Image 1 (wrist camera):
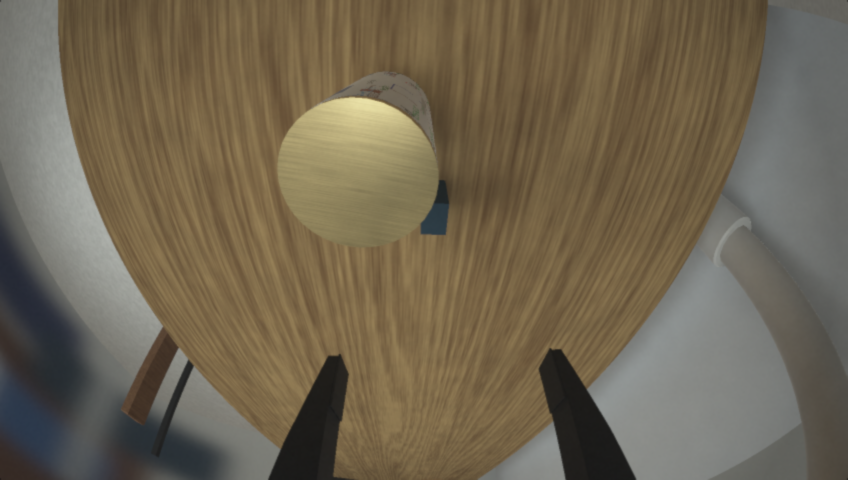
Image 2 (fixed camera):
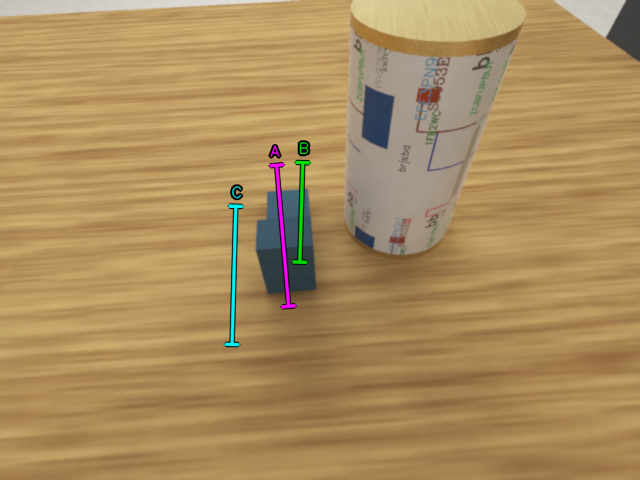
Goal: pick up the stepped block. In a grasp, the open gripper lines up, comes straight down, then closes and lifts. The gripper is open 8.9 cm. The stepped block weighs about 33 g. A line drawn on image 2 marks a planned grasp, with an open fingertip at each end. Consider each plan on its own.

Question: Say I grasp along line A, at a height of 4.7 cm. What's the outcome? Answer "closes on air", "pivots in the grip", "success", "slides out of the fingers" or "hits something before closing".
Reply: closes on air

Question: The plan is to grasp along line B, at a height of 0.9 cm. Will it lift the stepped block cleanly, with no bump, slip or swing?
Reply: No.
